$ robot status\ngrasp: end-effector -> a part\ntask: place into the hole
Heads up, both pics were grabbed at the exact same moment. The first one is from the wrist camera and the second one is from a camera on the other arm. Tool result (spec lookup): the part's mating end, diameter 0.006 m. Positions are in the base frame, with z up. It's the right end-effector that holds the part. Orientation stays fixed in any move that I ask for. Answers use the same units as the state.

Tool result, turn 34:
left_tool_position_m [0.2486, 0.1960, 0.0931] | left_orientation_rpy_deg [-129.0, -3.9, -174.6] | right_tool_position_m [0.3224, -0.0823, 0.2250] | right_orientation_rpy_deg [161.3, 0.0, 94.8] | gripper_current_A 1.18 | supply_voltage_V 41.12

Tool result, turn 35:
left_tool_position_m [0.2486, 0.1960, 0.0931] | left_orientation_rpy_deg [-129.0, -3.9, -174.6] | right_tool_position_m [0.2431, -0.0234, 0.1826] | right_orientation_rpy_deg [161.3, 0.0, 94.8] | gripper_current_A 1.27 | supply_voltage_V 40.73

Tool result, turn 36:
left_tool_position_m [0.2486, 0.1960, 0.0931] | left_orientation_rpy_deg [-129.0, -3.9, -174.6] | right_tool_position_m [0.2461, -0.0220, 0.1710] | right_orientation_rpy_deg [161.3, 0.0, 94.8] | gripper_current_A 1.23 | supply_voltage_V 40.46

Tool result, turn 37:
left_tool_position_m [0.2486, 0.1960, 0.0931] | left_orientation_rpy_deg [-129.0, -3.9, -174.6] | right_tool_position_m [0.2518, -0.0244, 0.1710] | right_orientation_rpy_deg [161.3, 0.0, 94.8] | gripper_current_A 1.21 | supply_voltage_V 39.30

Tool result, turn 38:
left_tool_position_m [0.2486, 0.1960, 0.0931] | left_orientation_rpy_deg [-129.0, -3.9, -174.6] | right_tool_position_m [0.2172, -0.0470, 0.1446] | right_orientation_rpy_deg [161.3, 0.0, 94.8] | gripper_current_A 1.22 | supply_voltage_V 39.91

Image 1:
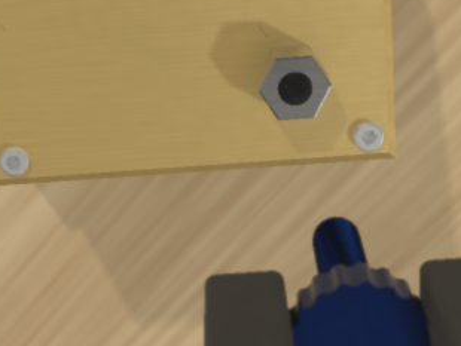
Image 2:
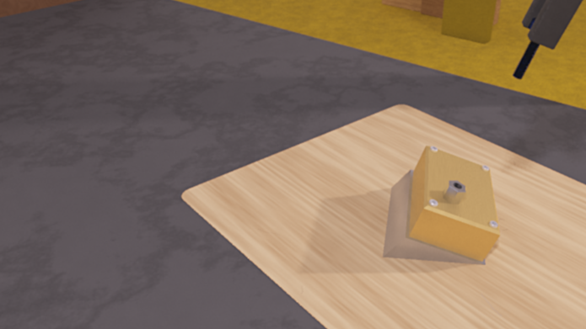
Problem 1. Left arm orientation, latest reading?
[-129.0, -3.9, -174.6]
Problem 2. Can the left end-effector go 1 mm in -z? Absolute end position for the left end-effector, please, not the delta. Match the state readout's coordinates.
[0.2486, 0.1960, 0.0921]
